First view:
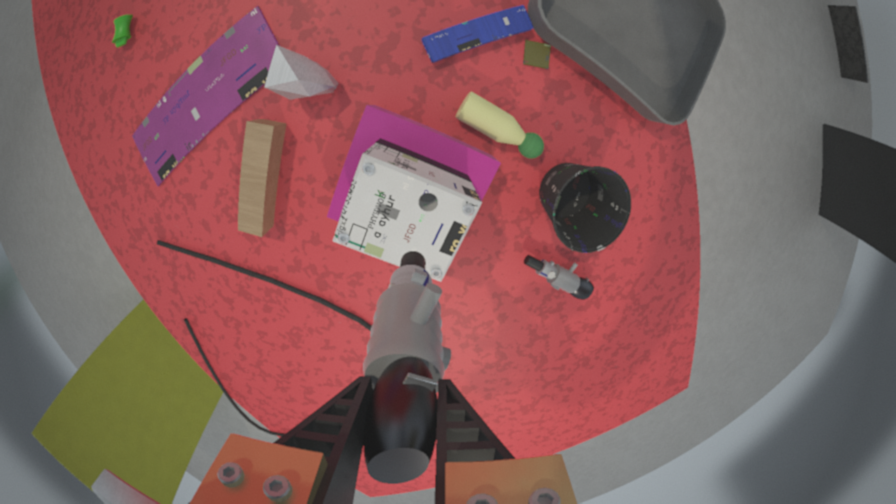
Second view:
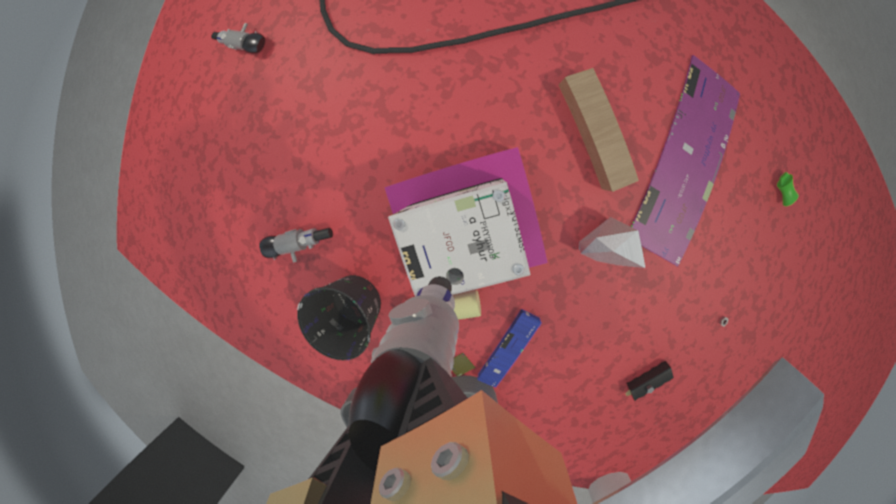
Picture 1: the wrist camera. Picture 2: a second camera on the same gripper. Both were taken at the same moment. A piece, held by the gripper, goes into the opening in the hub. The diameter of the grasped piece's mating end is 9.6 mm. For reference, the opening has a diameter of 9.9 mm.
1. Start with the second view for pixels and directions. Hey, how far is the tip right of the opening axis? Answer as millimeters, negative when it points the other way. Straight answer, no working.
-4.8
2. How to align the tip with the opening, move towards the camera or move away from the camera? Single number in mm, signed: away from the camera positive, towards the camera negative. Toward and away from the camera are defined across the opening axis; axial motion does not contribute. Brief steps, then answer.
The second view: tip at (440, 287), opening at (454, 276)
The first view: tip at (413, 261), opening at (428, 202)
Let g be the gap along the axis, d the offset away from the second view's camera, and s the offset to the right in the second view
s ≈ -4.8 mm
In the second view it looks 5.7 mm out along the axis: 0.34 g + 0.94 d + 0.04 s = 5.7
In the first view it looks 22.4 mm out along the axis: 0.3 g - 0.5 d - 0.81 s = 22.4
Solving: g = 45.0 mm, d = -10.0 mm
=> 10.0
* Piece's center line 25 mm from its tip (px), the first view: (409, 298)
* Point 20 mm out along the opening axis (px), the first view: (428, 215)
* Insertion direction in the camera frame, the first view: [-0.05, -0.43, 0.90]
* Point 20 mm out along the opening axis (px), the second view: (450, 290)
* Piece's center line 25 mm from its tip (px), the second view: (430, 314)
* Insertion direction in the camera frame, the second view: [0.13, -0.25, 0.96]
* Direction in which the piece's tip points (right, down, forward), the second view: [0.11, -0.25, 0.96]
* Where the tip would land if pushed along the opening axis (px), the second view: (452, 256)
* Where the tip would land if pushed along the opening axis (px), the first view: (416, 220)
